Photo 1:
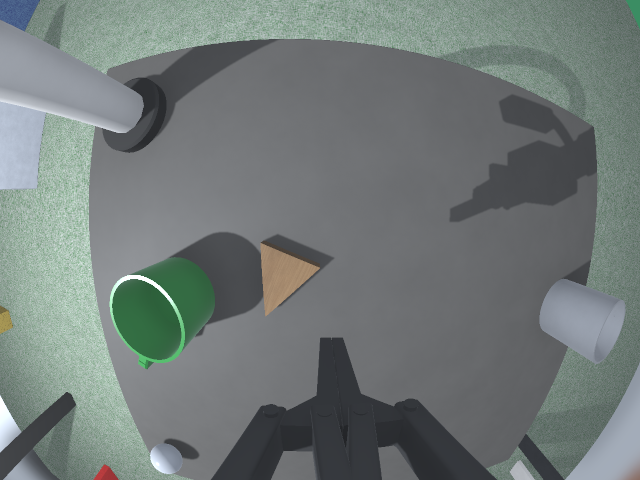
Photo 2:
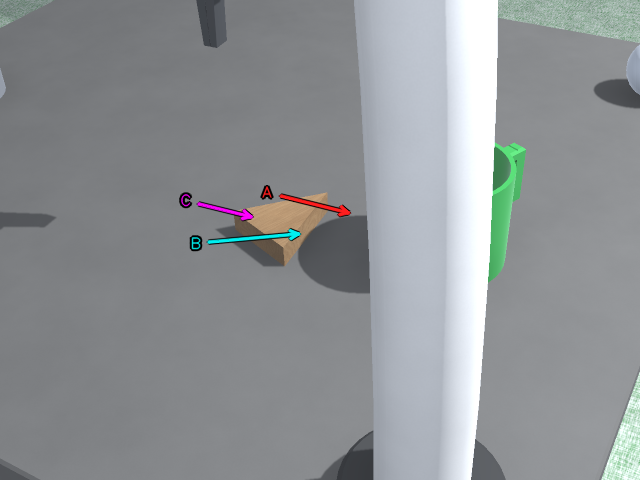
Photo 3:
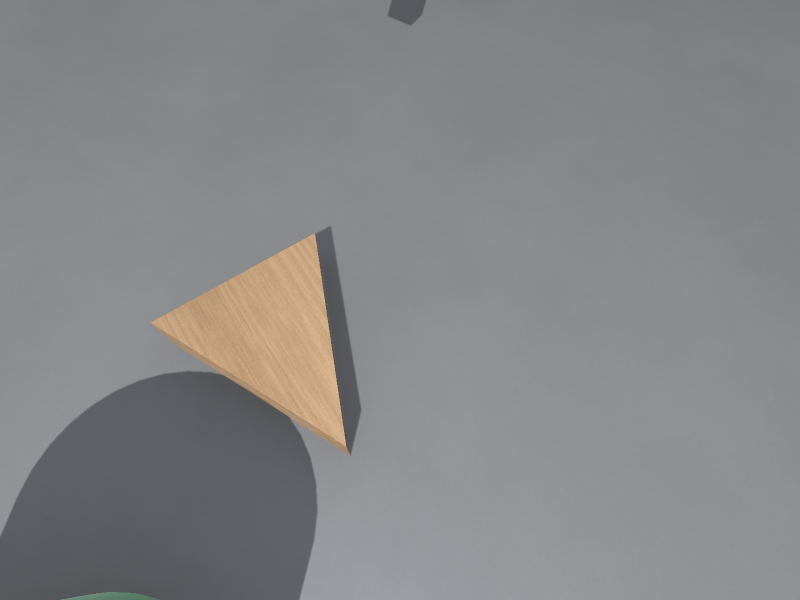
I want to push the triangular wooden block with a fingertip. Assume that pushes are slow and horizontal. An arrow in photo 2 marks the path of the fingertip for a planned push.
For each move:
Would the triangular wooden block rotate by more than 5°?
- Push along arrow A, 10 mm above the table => Yes.
